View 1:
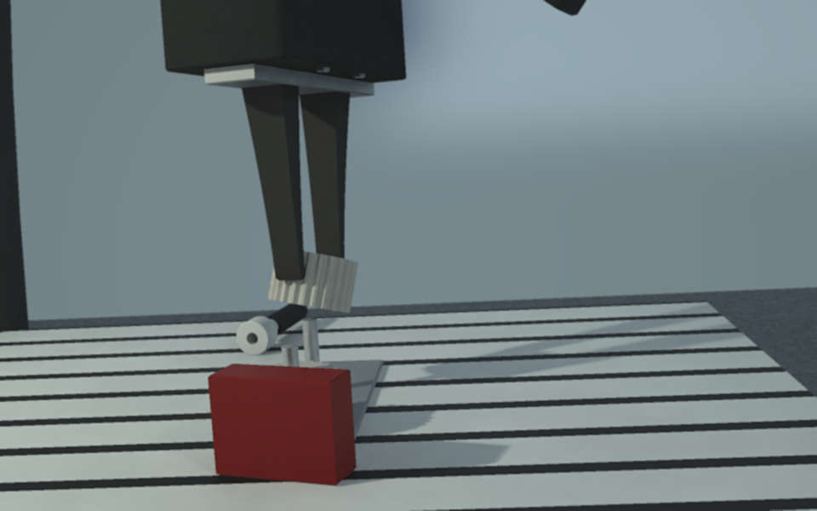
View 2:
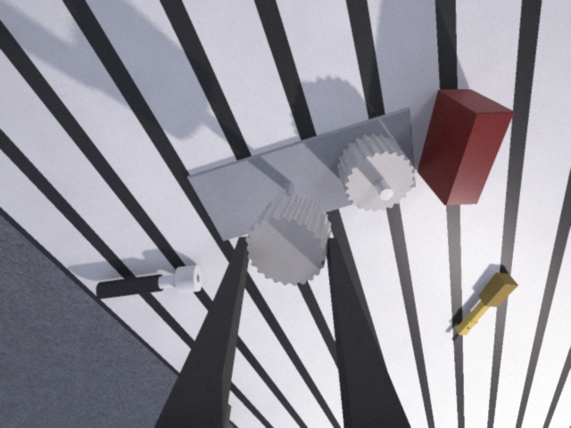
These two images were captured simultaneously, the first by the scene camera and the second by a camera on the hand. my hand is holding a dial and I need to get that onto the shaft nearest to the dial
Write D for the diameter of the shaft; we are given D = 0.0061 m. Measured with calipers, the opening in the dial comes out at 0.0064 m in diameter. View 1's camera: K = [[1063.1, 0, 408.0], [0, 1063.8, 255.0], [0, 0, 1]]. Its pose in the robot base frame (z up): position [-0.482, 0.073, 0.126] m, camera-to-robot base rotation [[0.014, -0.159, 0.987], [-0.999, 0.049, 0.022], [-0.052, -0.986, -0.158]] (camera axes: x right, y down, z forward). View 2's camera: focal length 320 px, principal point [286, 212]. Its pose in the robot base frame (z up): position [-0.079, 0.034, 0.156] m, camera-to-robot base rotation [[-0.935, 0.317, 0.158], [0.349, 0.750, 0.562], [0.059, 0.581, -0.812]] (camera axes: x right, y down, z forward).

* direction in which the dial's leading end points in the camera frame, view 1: [-0.17, 0.98, -0.07]
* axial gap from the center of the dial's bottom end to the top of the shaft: 5.5 mm
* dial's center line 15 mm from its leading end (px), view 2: [287, 245]
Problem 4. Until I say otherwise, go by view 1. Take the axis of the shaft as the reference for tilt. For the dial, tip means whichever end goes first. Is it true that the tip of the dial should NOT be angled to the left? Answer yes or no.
yes
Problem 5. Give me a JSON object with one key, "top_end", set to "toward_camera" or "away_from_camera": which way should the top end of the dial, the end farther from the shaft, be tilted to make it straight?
{"top_end": "toward_camera"}
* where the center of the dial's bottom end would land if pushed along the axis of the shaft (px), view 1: [309, 319]
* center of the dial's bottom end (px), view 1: [308, 306]
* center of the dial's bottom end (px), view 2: [294, 227]
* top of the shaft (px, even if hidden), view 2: [294, 220]
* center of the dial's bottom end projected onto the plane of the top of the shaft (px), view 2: [293, 220]
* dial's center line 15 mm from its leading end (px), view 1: [315, 270]
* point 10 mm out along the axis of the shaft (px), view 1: [307, 295]
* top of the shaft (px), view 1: [309, 319]
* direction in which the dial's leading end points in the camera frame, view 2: [0.23, -0.46, 0.86]
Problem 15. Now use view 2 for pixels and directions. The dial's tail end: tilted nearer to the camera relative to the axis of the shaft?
yes
